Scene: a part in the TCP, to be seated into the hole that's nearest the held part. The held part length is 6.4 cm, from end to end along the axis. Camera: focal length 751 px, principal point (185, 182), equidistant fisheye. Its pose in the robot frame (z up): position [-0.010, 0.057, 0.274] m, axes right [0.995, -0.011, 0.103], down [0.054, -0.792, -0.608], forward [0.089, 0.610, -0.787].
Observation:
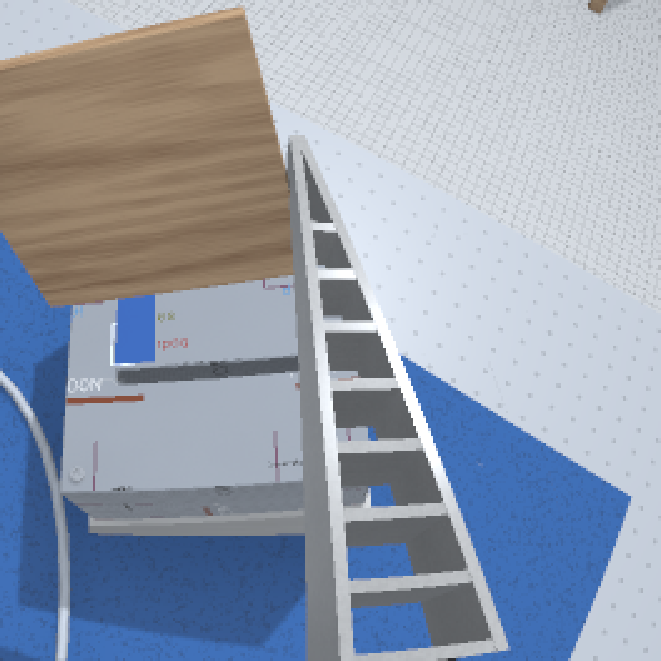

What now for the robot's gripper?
Tilt the part's rear end 4.0° right and 10.2° to the near side, pivoting on its leading end. Shift the part 3 mm right and 9 mm to the far side. Then slide it straight in.
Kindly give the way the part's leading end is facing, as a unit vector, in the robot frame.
[0.36, -0.15, -0.92]
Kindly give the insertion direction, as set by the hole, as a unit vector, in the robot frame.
[0.26, 0.00, -0.97]
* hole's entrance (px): (215, 370)
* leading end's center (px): (175, 286)
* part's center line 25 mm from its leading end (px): (139, 209)
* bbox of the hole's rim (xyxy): [117, 353, 316, 384]
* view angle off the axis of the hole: 24.0°
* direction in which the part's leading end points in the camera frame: [0.27, 0.70, 0.66]
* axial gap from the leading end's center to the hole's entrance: 69 mm
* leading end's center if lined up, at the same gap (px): (178, 250)
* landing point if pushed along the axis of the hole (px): (214, 398)
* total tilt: 11.0°
